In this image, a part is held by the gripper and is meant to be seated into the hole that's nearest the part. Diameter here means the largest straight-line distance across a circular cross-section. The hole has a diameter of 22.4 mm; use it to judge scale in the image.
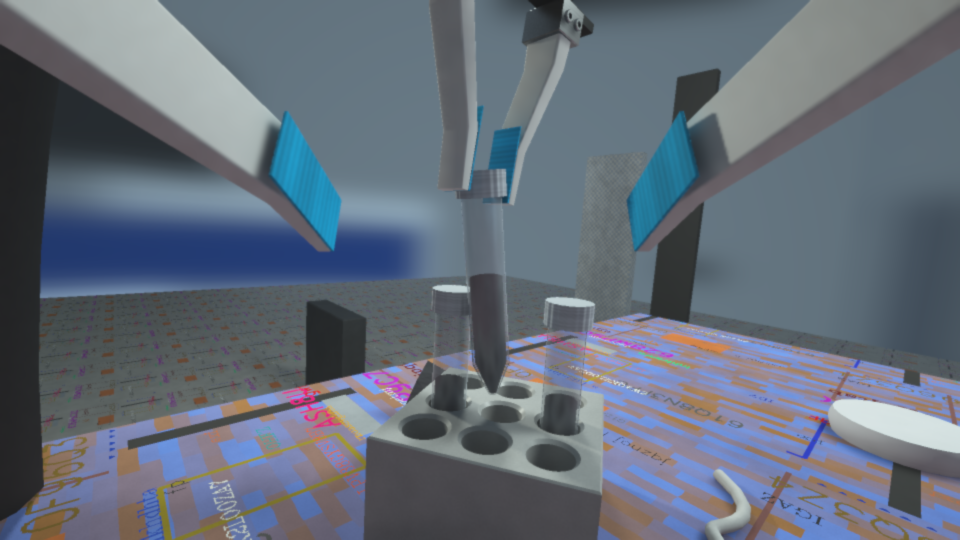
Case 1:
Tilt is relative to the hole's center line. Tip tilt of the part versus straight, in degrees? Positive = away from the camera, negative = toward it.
+7°
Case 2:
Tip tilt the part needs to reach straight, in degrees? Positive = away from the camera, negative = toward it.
-7°
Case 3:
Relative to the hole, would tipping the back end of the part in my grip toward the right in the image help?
Yes
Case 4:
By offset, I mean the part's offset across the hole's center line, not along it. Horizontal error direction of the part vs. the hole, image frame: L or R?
L
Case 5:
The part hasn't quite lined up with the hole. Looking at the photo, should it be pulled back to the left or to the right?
It should be pulled back to the right.
